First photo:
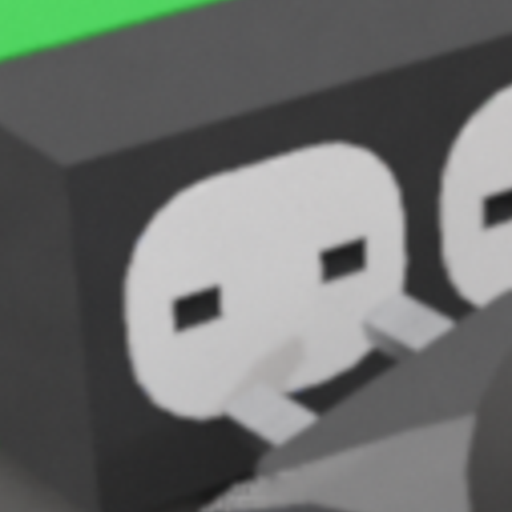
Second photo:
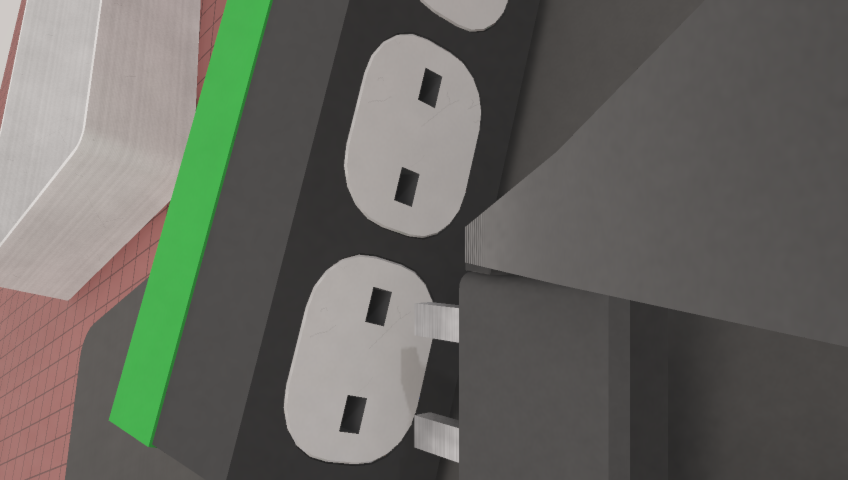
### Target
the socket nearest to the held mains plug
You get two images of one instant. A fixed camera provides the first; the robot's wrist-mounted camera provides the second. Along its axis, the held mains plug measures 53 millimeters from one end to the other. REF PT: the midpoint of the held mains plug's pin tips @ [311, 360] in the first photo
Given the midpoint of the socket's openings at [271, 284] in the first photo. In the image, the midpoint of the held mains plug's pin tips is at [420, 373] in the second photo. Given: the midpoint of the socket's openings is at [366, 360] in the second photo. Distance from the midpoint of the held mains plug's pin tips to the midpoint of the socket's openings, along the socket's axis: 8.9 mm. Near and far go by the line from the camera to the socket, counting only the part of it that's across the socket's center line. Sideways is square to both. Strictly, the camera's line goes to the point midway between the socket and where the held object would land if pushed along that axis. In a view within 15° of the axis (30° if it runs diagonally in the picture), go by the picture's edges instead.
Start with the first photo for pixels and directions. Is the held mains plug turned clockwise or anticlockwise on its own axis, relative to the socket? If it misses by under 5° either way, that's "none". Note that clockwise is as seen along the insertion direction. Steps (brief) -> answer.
Across its tip, its midline runs from [223, 420] to [398, 302]
Matched to the socket, that would run from [218, 395] to [402, 327]
So it's rolled about 15° anticlockwise
Answer: anticlockwise
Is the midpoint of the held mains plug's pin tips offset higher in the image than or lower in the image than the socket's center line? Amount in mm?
5.3 mm lower
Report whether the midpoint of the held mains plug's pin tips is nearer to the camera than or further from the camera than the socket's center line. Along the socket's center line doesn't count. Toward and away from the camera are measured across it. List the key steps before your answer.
The first photo: tip at [311, 360], socket at [271, 284]
The second photo: tip at [420, 373], socket at [366, 360]
Let g be the gap along the axis, d the offset away from the first photo's camera, and s the offset downward in the first photo
s ≈ 5.3 mm
In the first photo it looks 9.5 mm out along the axis: 0.64 g + 0.77 d - 0.01 s = 9.5
In the second photo it looks -0.3 mm across the axis (down is positive): -0.75 d + 0.66 s = -0.3
Solving: g = 8.8 mm, d = 5.1 mm
Answer: further
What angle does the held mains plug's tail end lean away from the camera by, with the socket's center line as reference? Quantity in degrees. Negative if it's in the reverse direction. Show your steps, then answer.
Tip at [311, 360]
20 mm back along its center line: [406, 416]
If it were straight, that would be at [402, 420]
The difference has a component of 1.1 px further from the camera
At about 6.01 px/mm, that's 1.1 / 6.01 = 0.2 mm
Its tail end leans asin(0.2 / 20) = 1° that way, so its tip points nearer to the camera
Answer: 1
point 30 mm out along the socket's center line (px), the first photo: [406, 370]
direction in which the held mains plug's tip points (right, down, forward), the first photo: [-0.58, -0.39, 0.71]
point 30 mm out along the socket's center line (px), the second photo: [467, 388]
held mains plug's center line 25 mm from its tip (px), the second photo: [511, 394]
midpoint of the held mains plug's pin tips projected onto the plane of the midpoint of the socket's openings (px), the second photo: [393, 366]
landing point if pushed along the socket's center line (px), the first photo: [273, 335]
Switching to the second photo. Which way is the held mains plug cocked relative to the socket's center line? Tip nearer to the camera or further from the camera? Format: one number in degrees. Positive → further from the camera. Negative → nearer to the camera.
1
